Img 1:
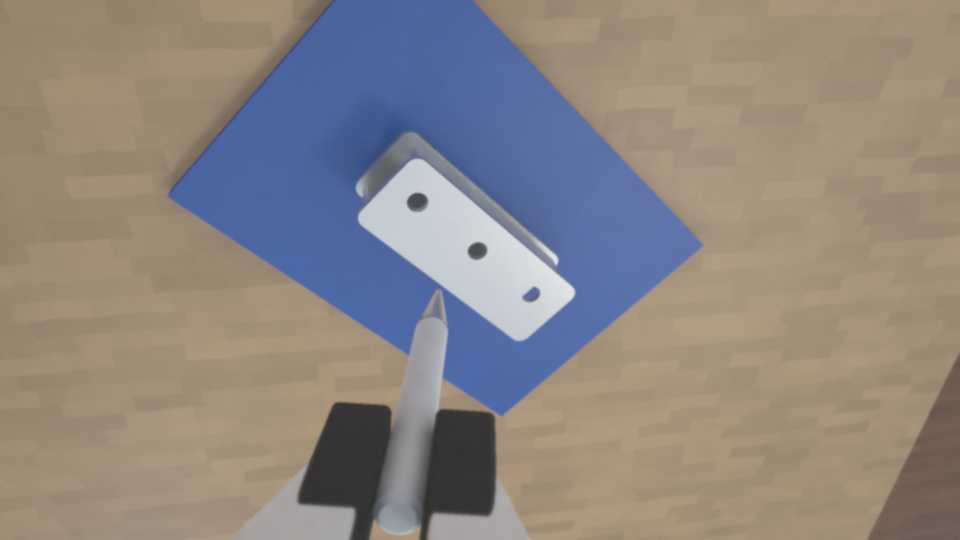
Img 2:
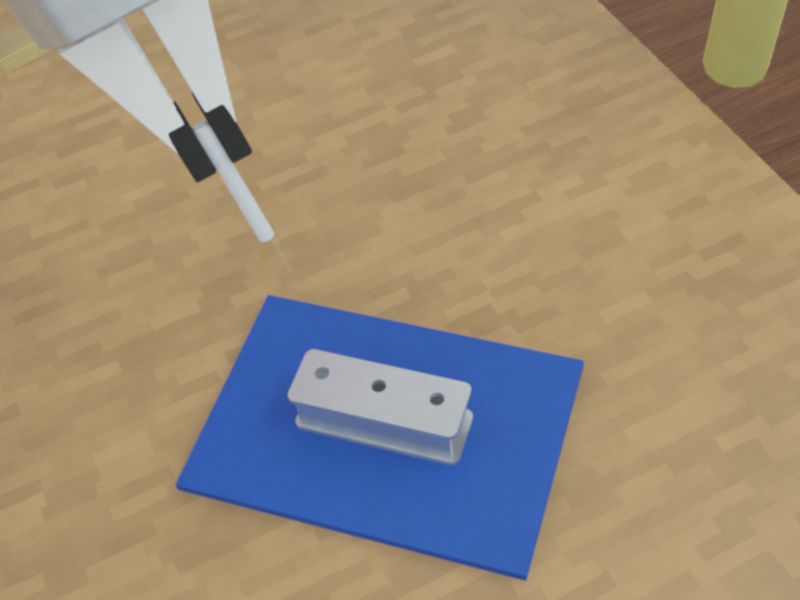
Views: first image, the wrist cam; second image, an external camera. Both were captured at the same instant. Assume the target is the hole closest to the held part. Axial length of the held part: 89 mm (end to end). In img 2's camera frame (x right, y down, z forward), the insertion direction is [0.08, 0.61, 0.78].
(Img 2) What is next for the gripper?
Tilt the held part's rear end 13° right and 11° closer to the camera, pivoting on its tip. Move the held part 0.0034 m right and 0.0081 m closer to the camera. Then slide it straight in.
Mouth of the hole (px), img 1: x=417, y=202
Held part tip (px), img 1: x=438, y=291
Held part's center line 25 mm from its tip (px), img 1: x=431, y=330
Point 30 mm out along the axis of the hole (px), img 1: x=427, y=244
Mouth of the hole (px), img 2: x=322, y=373
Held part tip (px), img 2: x=290, y=275
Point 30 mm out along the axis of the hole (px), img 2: x=313, y=338
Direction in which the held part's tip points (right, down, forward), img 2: [0.35, 0.67, 0.66]
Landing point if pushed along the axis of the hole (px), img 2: x=312, y=362
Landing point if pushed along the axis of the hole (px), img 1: x=412, y=179
